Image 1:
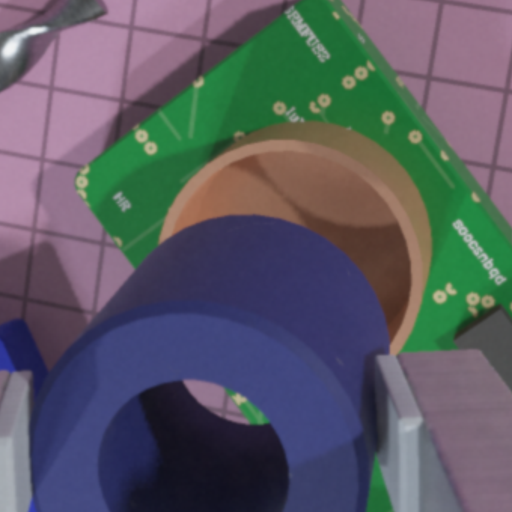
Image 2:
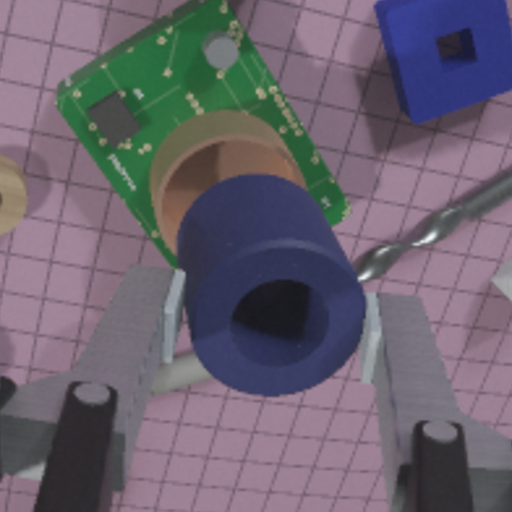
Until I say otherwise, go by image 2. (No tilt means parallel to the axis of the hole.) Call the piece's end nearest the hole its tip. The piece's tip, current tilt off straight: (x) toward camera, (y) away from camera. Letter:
y

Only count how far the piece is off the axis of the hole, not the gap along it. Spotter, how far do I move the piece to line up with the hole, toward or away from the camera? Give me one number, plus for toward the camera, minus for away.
-2 mm

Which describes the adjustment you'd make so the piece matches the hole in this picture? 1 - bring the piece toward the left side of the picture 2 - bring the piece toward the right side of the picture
1

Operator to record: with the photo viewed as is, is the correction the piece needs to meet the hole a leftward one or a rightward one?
Leftward

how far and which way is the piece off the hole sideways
1 mm right
